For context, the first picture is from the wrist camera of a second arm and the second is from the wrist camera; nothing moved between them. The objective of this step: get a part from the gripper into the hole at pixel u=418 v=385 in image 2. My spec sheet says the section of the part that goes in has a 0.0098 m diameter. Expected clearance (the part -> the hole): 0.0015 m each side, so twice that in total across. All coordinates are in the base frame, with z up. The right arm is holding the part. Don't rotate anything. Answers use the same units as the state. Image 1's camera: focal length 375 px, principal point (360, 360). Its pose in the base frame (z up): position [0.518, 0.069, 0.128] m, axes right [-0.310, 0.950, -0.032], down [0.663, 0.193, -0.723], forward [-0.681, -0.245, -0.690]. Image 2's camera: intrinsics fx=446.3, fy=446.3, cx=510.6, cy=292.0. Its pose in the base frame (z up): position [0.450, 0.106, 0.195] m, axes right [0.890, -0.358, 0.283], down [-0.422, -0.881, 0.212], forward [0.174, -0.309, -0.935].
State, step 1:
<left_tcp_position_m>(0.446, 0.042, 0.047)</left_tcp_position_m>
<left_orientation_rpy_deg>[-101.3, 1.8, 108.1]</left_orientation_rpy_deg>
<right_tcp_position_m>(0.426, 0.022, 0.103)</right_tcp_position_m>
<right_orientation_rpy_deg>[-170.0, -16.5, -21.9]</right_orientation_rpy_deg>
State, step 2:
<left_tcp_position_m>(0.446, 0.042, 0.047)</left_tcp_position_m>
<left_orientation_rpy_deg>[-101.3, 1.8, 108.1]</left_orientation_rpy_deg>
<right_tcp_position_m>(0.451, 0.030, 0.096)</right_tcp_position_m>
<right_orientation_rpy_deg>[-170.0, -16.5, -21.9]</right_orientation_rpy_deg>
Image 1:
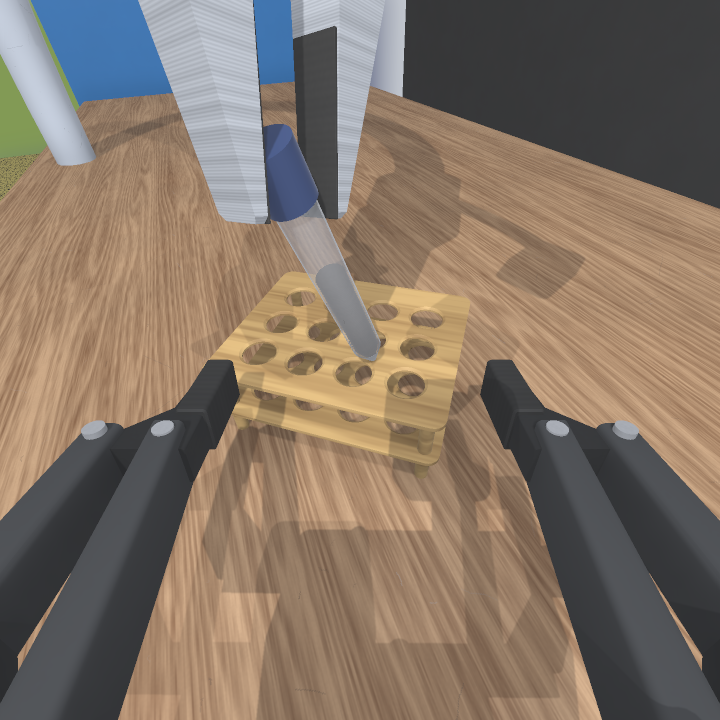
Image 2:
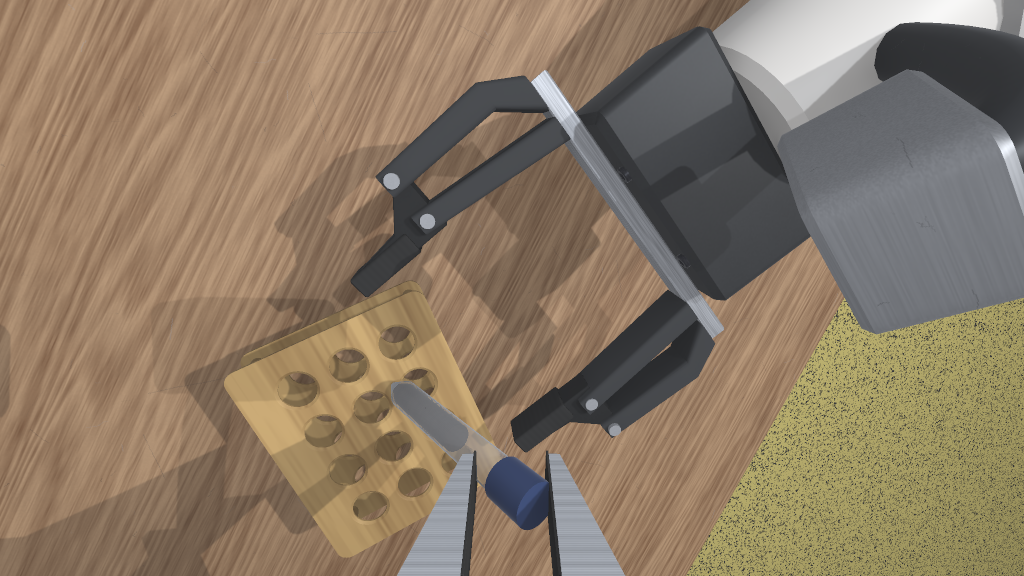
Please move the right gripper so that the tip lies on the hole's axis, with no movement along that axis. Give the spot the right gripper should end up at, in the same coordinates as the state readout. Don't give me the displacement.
(0.459, 0.025, 0.096)

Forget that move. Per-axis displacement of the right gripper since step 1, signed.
(0.025, 0.008, -0.007)

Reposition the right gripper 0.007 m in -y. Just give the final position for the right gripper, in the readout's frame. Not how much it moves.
(0.451, 0.023, 0.096)

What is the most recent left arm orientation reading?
[-101.3, 1.8, 108.1]
